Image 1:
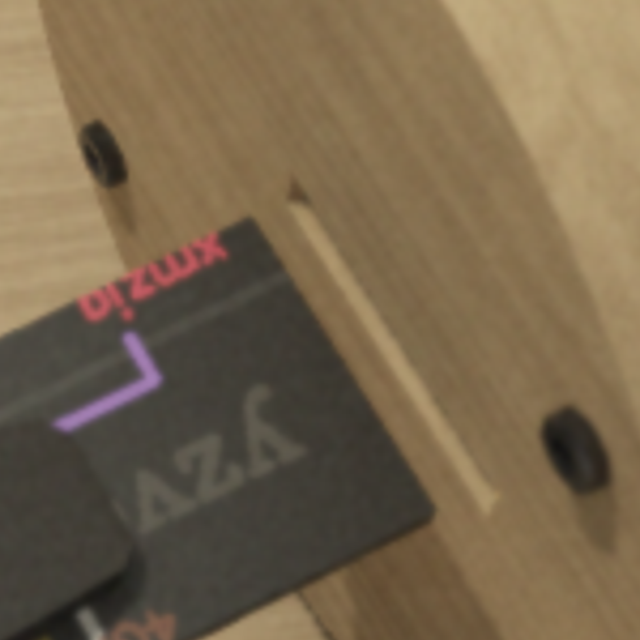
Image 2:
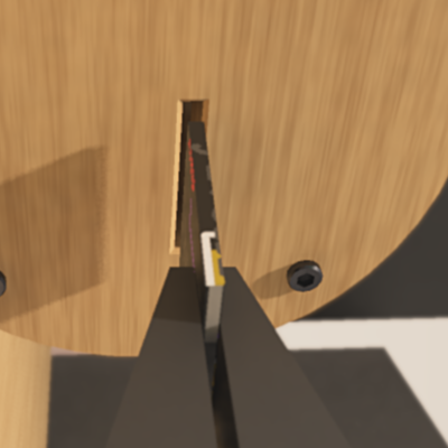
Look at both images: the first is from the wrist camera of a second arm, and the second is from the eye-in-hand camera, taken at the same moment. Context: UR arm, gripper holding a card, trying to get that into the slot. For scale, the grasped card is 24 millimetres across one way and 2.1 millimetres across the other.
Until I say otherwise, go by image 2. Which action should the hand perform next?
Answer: It's lined up and straight, so slide it straight in.
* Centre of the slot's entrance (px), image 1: [389, 343]
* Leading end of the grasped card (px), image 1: [342, 365]
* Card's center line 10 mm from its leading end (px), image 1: [210, 430]
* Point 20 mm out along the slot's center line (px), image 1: [125, 470]
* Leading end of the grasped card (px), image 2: [190, 197]
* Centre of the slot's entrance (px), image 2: [188, 182]
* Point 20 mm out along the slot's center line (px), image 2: [202, 275]
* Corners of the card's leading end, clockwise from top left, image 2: [187, 120], [204, 120], [193, 264], [178, 264]
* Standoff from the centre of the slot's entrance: 3.6 mm
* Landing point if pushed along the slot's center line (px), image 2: [188, 181]
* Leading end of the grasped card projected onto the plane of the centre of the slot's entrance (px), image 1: [388, 342]
